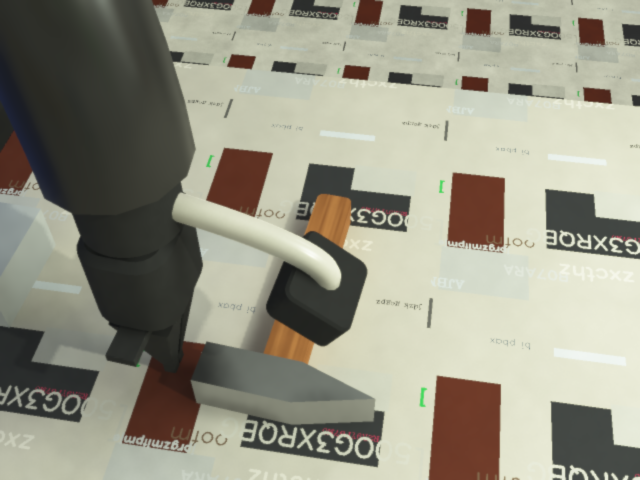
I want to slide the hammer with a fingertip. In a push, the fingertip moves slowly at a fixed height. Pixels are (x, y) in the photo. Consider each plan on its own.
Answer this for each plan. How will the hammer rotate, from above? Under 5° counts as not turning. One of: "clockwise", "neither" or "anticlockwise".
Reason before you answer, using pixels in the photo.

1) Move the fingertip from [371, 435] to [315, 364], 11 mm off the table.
Center of mass: [273, 377]
Looking along the push, its line passes 28 mm right of the center of mass.
Pushing on the right turns it counterclockwise.
Answer: anticlockwise

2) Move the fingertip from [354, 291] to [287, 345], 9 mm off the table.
Center of mass: [273, 377]
Looking along the push, its line passes 13 mm right of the center of mass.
Pushing on the right turns it counterclockwise.
Answer: anticlockwise

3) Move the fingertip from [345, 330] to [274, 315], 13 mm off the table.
Center of mass: [273, 377]
Looking along the push, its line passes 46 mm right of the center of mass.
Pushing on the right turns it counterclockwise.
Answer: anticlockwise

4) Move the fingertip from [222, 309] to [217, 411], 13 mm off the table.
Center of mass: [273, 377]
Looking along the push, its line passes 33 mm right of the center of mass.
Pushing on the right turns it counterclockwise.
Answer: anticlockwise

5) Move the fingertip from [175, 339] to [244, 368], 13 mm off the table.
Center of mass: [273, 377]
Looking along the push, its line passes 2 mm right of the center of mass.
That leaves almost no lever to turn it.
Answer: neither

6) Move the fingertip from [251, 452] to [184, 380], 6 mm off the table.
Center of mass: [273, 377]
Looking along the push, its line passes 39 mm left of the center of mass.
Pushing on the left turns it clockwise.
Answer: clockwise

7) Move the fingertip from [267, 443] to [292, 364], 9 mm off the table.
Center of mass: [273, 377]
Looking along the push, its line passes 8 mm right of the center of mass.
Pushing on the right turns it counterclockwise.
Answer: anticlockwise

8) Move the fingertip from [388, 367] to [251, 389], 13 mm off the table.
Center of mass: [273, 377]
Looking along the push, its line passes 5 mm left of the center of mass.
Pushing on the left turns it clockwise.
Answer: clockwise
